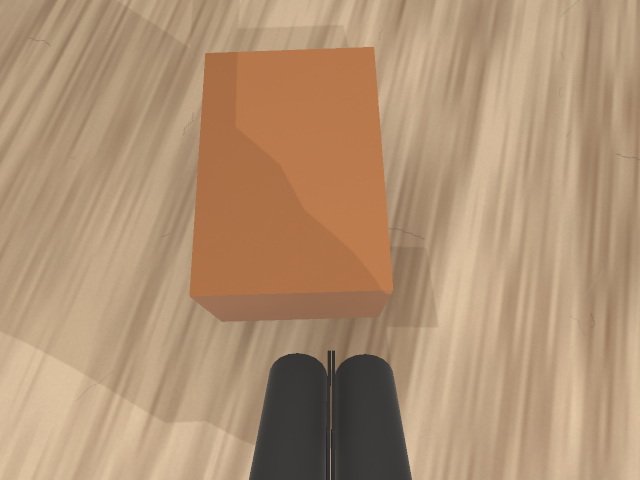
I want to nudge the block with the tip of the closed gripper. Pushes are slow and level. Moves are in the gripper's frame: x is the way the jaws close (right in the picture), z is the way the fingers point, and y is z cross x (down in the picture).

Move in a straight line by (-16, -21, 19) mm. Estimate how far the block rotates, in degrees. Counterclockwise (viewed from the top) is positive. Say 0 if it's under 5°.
-10
